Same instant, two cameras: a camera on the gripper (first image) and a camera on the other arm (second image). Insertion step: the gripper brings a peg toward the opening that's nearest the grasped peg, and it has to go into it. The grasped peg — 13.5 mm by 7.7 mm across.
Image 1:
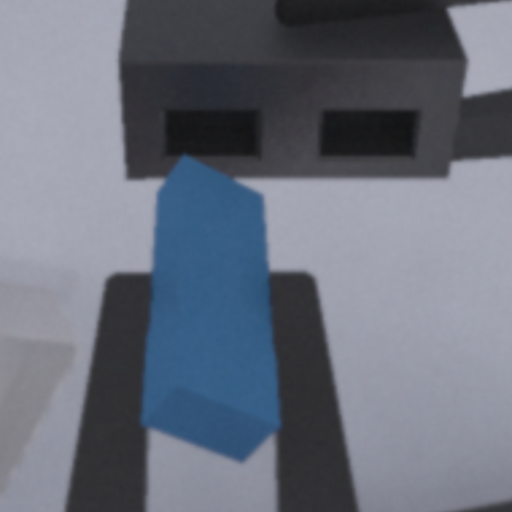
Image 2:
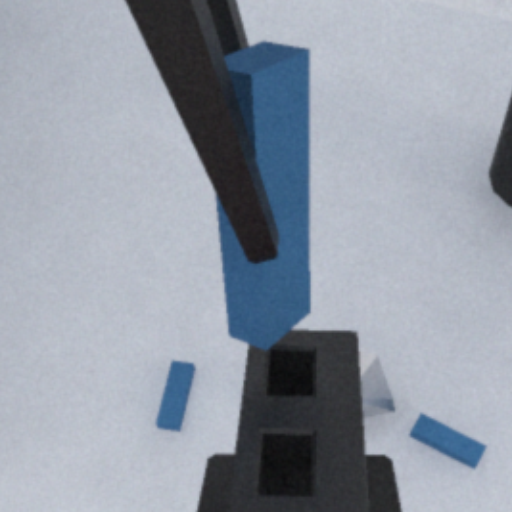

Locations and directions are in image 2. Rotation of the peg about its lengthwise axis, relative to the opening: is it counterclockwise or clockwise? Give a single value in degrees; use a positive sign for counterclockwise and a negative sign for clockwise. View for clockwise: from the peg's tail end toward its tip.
-32
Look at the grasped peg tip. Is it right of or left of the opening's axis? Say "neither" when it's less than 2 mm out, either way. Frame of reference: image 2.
Left
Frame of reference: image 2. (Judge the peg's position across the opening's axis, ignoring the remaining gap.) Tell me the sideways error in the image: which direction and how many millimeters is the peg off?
Left, 3 mm
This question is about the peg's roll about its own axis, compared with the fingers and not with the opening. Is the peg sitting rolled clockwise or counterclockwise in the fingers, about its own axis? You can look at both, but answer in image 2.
Clockwise
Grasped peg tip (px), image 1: (210, 193)
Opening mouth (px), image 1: (211, 136)
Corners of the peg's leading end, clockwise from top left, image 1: (183, 154), (264, 194), (235, 229), (156, 192)
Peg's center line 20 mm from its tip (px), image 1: (210, 288)
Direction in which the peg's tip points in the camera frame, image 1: [-0.03, -0.63, 0.78]
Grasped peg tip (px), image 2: (270, 324)
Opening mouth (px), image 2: (290, 369)
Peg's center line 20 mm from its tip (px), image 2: (265, 215)
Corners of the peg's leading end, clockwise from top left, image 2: (228, 336), (274, 300), (310, 312), (266, 350)
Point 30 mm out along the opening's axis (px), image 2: (290, 214)
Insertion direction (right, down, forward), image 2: [-0.02, 0.74, 0.67]
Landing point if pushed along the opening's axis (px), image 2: (271, 368)
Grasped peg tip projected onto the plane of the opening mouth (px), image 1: (210, 155)
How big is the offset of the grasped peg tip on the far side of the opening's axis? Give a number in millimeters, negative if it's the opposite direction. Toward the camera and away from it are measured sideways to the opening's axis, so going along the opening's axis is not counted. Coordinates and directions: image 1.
3
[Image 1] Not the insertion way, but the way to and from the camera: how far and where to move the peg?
3 mm closer to the camera
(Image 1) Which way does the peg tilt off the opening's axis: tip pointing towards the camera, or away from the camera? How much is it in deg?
1° towards
